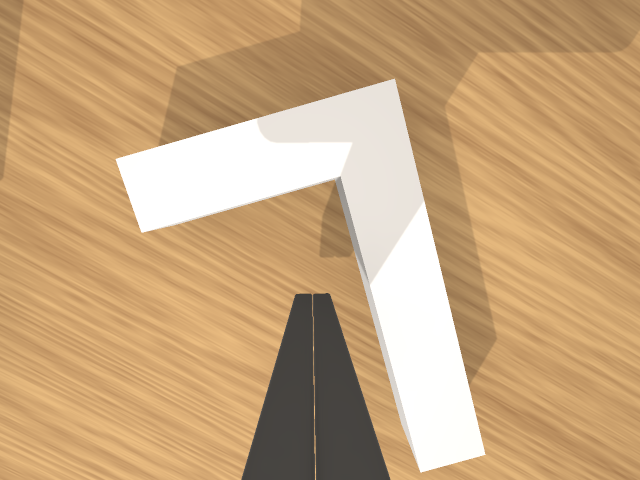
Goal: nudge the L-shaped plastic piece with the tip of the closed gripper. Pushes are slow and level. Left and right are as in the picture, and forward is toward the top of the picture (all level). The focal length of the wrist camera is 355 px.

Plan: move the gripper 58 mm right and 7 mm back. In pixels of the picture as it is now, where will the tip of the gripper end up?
(457, 324)

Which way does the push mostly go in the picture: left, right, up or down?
right

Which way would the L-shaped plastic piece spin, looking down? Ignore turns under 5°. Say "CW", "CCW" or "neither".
CCW

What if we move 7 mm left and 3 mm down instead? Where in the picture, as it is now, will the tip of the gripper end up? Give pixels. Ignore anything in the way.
(294, 306)

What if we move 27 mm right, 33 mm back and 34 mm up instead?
(399, 445)
